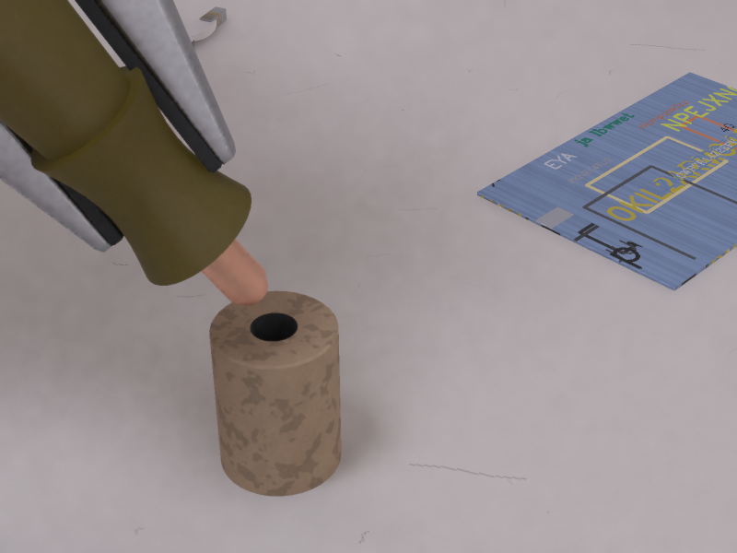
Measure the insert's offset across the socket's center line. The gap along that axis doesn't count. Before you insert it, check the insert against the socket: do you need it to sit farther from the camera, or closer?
Farther
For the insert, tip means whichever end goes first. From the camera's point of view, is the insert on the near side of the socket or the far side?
The near side.
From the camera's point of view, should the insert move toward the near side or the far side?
Toward the far side.
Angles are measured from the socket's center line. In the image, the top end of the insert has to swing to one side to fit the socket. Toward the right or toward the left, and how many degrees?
Toward the right, 34°
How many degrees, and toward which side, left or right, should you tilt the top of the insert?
34 degrees, right
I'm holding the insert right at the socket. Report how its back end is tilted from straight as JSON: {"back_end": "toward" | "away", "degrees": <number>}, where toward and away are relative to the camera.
{"back_end": "toward", "degrees": 2}
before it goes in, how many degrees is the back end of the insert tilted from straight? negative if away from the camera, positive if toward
+2°
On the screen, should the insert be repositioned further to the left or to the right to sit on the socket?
It should be repositioned further to the right.
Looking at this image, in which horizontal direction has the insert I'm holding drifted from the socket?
To the left.
